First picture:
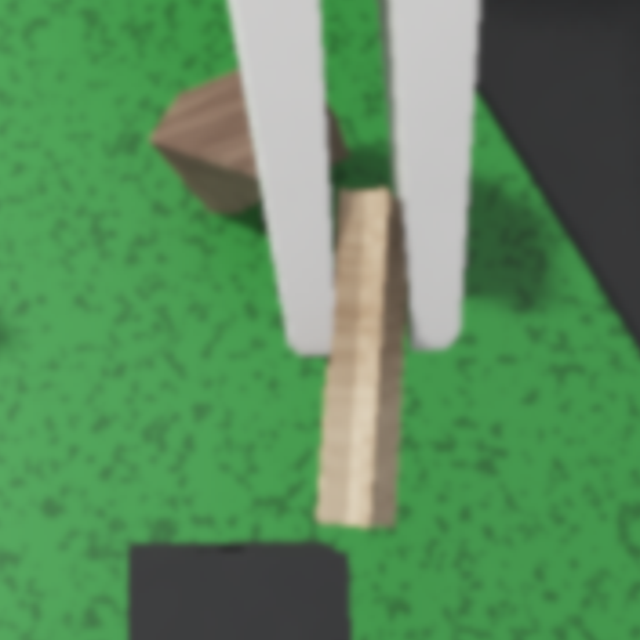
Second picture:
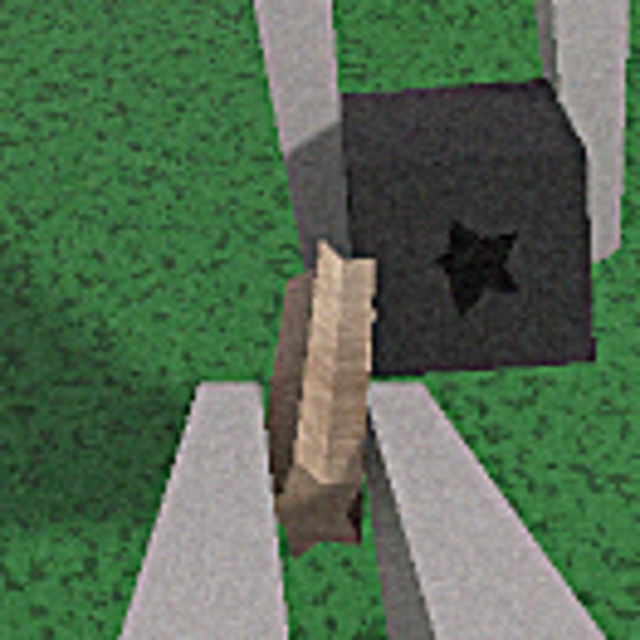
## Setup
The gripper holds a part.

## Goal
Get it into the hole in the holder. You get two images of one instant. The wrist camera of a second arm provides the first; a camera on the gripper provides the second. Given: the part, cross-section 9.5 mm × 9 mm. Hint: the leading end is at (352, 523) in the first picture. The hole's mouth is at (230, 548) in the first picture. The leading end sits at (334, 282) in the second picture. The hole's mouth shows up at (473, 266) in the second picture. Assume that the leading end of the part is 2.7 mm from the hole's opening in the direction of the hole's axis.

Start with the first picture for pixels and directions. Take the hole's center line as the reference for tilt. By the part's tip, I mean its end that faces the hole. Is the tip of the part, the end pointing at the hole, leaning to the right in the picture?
No
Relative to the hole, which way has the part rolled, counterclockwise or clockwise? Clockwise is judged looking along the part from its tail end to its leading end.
clockwise
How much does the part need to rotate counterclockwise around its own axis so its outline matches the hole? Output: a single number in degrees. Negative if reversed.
5
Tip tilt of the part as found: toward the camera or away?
As found, the tip is tilted 2° toward the camera.
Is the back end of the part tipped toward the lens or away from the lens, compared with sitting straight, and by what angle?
Away from the lens, 2°
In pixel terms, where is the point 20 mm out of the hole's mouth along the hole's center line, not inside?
(227, 383)
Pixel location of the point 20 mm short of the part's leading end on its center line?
(362, 360)
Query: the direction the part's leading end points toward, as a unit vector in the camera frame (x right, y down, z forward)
[-0.08, 0.99, -0.14]
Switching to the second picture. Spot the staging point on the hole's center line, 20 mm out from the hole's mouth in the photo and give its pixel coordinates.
(500, 357)
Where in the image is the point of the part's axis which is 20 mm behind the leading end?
(325, 381)
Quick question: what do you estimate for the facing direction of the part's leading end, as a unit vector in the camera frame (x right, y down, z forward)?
[0.12, -0.26, 0.96]
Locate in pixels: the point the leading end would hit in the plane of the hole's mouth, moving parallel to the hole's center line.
(333, 271)
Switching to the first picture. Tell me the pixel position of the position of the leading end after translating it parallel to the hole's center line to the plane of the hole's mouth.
(353, 546)
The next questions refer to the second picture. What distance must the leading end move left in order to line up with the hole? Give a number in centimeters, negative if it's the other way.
-1.46
